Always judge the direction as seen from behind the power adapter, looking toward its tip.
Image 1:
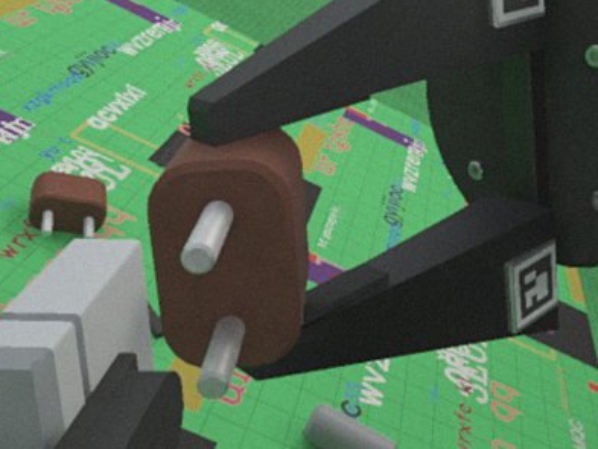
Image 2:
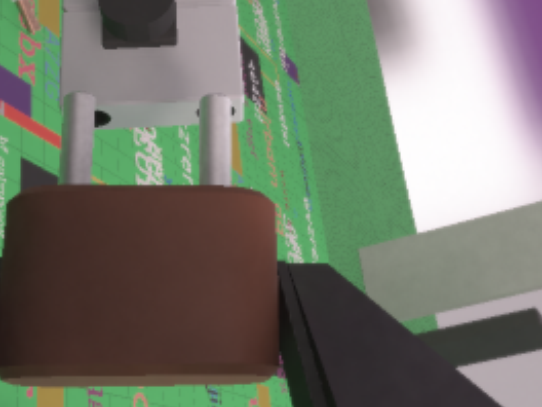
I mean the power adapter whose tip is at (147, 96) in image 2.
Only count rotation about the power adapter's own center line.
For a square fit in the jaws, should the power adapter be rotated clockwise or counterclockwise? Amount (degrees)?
clockwise, 2.7°

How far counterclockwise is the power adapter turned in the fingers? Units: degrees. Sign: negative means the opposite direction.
2.7
